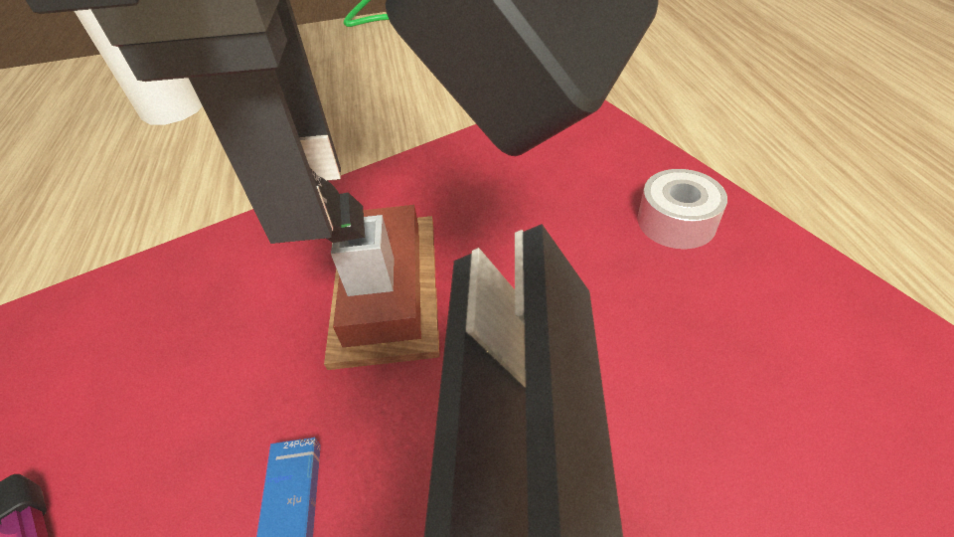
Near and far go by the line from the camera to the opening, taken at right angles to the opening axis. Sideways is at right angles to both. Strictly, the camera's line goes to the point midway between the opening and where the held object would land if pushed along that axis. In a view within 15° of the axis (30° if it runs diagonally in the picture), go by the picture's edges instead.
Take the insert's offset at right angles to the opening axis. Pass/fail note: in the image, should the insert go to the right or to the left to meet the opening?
To the right
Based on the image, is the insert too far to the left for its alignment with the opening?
Yes
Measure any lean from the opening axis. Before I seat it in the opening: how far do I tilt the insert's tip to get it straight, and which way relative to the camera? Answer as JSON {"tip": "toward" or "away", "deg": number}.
{"tip": "toward", "deg": 24}
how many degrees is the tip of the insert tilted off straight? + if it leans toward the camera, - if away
-24°
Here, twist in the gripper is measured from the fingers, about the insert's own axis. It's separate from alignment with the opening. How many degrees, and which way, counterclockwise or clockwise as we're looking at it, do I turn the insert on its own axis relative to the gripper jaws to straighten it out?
4 degrees counterclockwise
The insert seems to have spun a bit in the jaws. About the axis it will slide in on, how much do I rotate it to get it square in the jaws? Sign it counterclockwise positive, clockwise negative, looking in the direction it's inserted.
4°
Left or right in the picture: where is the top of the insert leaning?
Left
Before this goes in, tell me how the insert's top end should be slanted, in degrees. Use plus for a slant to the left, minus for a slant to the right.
-16°
